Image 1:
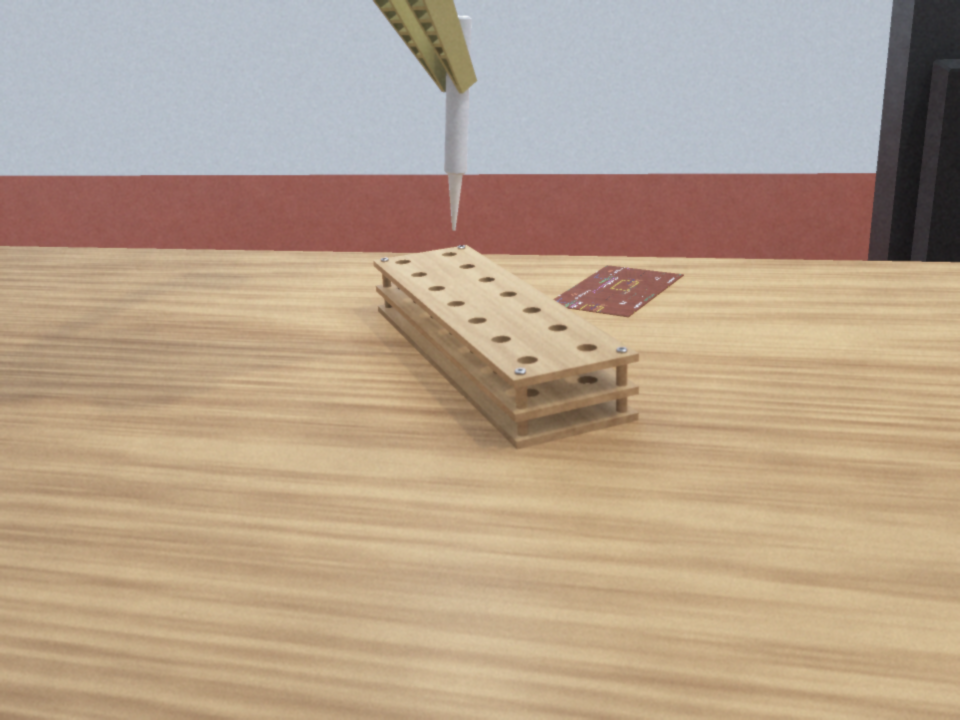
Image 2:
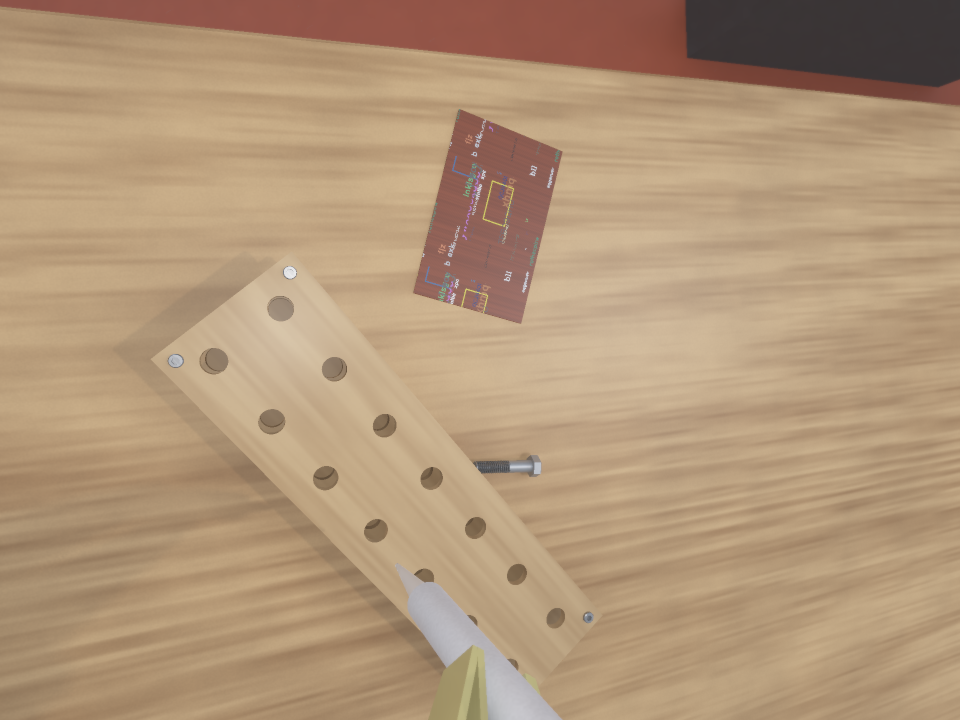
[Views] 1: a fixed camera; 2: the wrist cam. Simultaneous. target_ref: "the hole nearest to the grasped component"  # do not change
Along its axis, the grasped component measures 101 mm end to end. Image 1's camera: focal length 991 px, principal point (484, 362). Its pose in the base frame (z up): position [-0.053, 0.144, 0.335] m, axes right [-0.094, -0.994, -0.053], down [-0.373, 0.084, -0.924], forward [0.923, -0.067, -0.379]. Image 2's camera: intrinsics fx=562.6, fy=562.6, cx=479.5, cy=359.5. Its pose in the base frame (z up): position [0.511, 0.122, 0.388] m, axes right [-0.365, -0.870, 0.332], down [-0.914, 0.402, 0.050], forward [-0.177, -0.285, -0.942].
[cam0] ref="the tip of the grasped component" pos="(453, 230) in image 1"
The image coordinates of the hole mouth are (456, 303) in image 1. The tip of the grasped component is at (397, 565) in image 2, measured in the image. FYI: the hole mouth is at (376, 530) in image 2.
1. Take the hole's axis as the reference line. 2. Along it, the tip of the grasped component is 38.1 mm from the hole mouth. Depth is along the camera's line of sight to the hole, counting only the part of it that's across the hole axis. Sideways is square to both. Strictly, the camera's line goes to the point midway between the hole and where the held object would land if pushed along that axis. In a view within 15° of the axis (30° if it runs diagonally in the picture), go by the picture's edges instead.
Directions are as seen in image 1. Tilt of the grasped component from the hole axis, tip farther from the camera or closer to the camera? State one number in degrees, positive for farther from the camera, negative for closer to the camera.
0
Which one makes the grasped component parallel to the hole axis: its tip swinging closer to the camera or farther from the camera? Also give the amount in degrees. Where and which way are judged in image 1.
0°
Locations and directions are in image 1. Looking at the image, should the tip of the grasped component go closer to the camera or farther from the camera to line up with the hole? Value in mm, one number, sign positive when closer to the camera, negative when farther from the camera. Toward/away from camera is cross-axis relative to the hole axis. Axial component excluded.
1
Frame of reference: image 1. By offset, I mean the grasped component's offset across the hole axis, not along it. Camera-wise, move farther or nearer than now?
Nearer
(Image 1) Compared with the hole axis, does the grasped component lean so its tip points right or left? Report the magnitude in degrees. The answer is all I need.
Left, 5°
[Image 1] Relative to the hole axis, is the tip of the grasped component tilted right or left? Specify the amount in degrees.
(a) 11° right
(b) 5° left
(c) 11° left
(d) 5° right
b
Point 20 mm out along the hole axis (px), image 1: (453, 266)
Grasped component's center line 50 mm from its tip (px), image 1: (456, 128)
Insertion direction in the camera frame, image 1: [0.05, 0.92, 0.38]
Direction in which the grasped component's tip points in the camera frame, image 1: [-0.04, 0.93, 0.37]
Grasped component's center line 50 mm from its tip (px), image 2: (453, 635)
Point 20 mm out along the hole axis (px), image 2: (384, 549)
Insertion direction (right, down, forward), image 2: [-0.33, -0.05, 0.94]
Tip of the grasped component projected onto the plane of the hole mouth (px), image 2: (378, 526)
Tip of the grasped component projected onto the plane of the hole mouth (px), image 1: (458, 302)
